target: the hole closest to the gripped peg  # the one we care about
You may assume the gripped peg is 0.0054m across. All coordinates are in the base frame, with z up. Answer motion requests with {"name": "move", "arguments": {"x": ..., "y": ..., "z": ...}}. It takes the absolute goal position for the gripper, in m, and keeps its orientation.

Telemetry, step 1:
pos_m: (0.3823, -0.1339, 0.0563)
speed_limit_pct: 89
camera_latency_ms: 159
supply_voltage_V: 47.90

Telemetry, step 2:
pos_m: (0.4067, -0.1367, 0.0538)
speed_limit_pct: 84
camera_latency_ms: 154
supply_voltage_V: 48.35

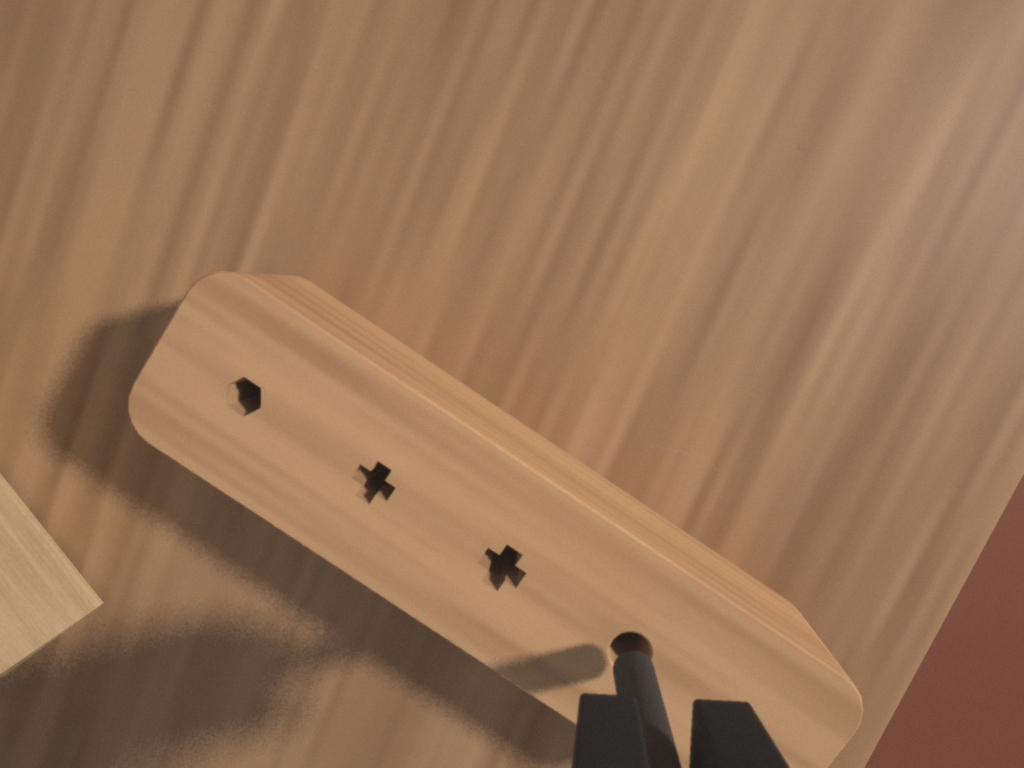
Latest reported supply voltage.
48.35 V
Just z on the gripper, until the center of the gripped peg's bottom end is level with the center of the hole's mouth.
{"name": "move", "arguments": {"x": 0.4067, "y": -0.1367, "z": 0.0490}}
